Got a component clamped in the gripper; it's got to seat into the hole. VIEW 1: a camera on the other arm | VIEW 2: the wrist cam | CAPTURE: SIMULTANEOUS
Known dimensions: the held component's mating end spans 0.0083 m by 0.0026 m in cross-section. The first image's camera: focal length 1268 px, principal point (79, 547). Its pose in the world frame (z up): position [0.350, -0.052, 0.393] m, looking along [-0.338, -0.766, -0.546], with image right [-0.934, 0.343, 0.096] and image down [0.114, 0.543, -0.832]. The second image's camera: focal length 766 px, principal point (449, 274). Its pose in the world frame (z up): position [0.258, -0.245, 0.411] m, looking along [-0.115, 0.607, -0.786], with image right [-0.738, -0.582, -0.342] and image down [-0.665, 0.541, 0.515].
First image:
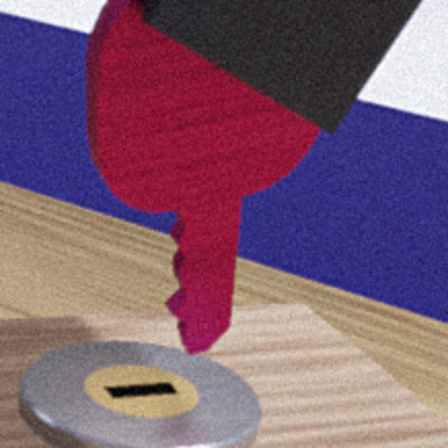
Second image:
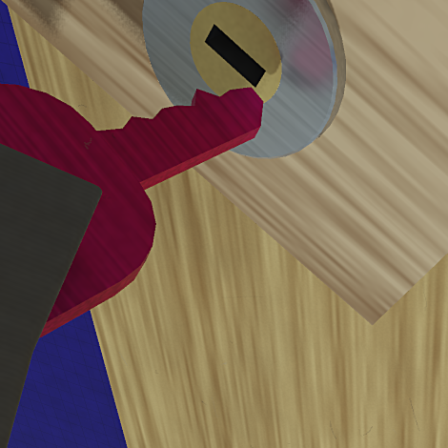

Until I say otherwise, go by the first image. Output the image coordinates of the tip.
(194, 347)
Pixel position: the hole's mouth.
(141, 390)
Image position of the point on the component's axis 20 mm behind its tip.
(202, 207)
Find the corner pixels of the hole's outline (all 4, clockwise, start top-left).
(103, 387), (169, 382), (180, 393), (112, 399)
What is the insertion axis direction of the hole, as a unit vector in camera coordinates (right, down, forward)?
[-0.10, 0.83, 0.55]
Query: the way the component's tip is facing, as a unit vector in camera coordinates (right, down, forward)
[0.02, 0.68, 0.73]
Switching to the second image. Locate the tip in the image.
(254, 100)
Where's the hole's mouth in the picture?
(235, 56)
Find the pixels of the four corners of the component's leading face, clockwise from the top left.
(251, 86), (263, 101), (257, 113), (245, 98)
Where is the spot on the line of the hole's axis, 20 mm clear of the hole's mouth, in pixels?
(138, 106)
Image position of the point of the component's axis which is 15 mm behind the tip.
(159, 140)
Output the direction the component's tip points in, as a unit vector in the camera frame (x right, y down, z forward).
[0.58, -0.47, 0.67]
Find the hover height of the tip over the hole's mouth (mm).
5.1
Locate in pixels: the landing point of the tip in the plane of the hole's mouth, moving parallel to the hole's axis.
(274, 87)
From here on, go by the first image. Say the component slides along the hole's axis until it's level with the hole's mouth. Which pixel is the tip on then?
(188, 384)
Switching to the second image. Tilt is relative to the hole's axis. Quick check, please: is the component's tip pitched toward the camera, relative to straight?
Yes
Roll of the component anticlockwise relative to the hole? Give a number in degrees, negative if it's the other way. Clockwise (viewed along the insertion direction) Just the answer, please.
0
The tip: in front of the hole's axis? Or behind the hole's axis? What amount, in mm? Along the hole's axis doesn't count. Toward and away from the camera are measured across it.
3.0 mm in front
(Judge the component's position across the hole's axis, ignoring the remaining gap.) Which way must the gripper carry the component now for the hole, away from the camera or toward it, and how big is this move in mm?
Away from the camera, 3.0 mm.
